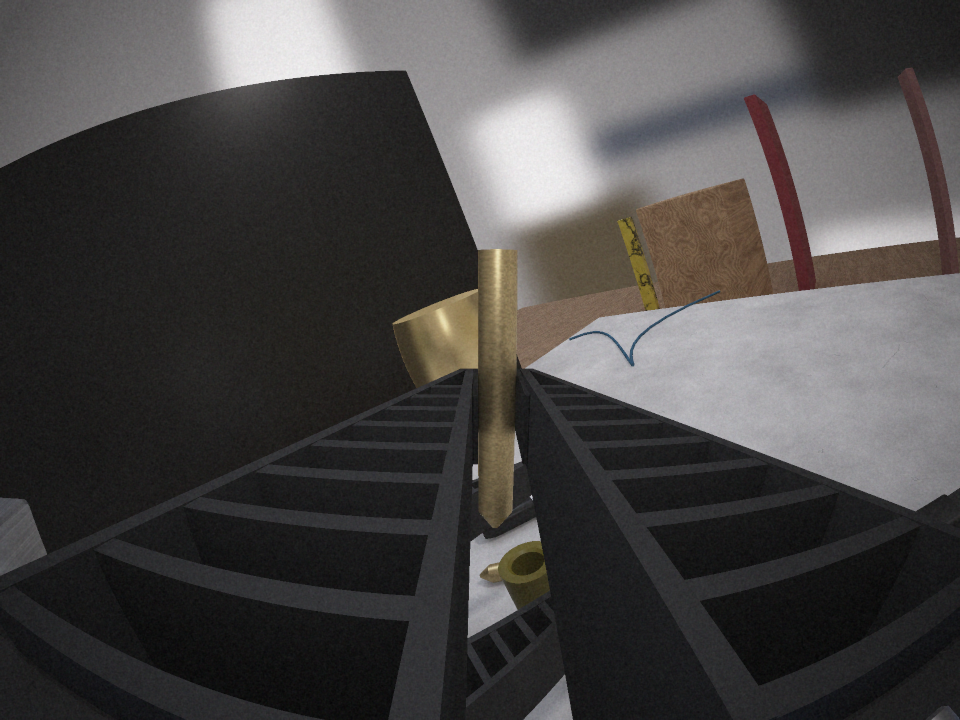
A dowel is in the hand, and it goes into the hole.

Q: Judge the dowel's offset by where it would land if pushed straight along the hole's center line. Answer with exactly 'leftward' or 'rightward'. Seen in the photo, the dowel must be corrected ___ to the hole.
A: rightward
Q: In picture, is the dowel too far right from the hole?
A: No
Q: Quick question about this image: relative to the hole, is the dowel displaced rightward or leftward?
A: It's displaced leftward.
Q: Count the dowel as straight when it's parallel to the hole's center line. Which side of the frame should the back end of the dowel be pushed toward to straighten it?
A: Left
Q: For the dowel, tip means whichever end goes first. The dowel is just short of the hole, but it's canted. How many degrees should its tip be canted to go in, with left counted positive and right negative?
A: -20.7°
